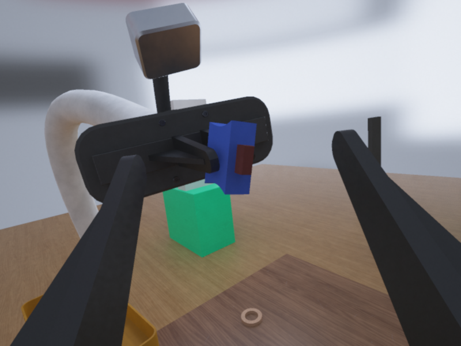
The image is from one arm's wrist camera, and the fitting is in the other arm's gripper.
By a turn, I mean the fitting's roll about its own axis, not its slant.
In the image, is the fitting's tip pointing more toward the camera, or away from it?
Toward
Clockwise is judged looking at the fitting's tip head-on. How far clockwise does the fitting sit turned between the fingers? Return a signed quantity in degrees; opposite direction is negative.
18
